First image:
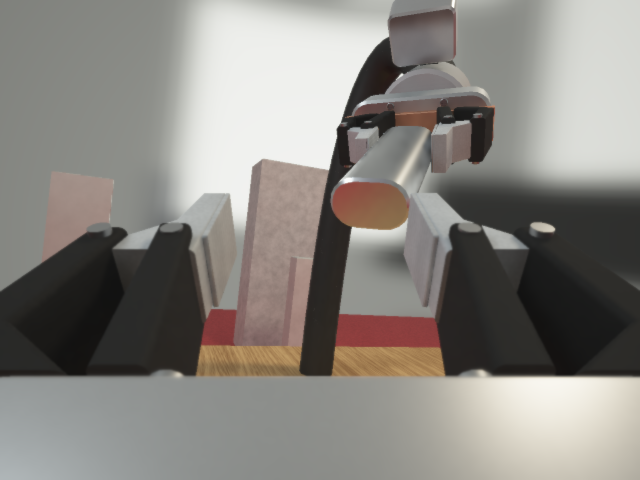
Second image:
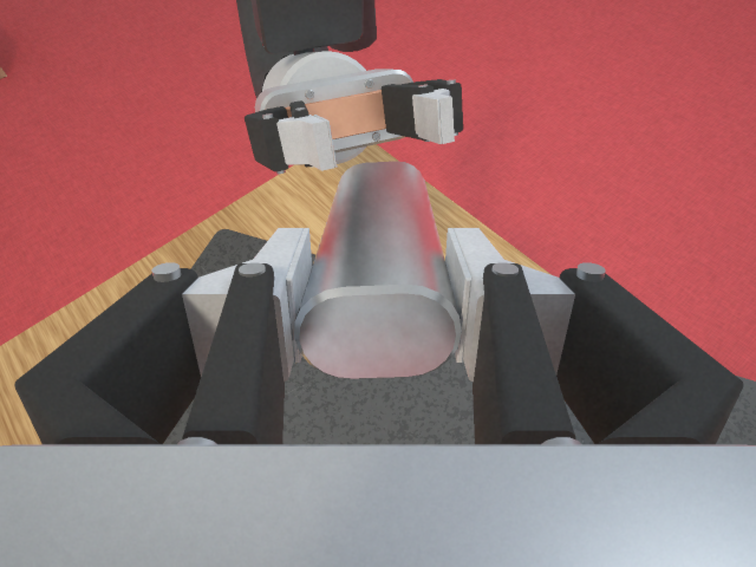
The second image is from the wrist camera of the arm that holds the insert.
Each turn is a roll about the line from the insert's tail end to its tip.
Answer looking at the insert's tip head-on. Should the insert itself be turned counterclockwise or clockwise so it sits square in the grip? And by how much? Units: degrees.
Counterclockwise, 3°
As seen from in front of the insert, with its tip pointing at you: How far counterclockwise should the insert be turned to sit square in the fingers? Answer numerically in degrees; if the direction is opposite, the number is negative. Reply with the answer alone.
+3
